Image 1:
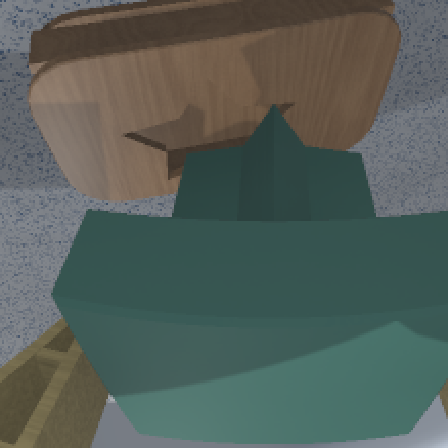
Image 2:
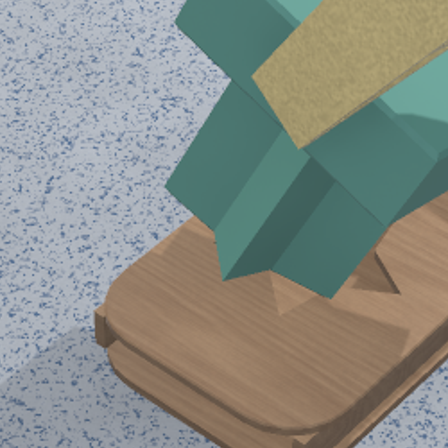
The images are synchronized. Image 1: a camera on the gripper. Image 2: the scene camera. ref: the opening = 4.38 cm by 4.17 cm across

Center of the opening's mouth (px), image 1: [211, 136]
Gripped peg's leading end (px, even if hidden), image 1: [274, 173]
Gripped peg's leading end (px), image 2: [255, 230]
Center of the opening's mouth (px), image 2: [317, 247]
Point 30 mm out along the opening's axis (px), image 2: [323, 143]
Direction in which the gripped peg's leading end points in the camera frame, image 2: [-0.38, 0.60, 0.70]
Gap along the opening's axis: 10.7 mm
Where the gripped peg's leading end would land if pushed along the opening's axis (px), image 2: [254, 265]
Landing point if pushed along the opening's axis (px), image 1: [262, 140]
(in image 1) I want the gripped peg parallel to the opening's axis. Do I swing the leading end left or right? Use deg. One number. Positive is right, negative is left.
-14
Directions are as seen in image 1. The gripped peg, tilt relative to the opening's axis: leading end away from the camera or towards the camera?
Away
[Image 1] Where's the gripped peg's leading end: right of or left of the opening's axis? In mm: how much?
12.2 mm right
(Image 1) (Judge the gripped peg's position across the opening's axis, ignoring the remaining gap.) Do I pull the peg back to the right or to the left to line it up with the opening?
left
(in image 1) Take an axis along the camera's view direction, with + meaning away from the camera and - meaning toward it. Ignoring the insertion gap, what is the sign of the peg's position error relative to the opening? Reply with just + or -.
+
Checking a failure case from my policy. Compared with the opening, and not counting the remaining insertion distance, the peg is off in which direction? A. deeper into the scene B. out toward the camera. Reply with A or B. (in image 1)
A
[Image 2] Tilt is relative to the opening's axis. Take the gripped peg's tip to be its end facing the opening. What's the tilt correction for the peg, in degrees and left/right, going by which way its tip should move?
26° right
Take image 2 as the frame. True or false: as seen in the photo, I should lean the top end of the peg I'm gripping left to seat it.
True
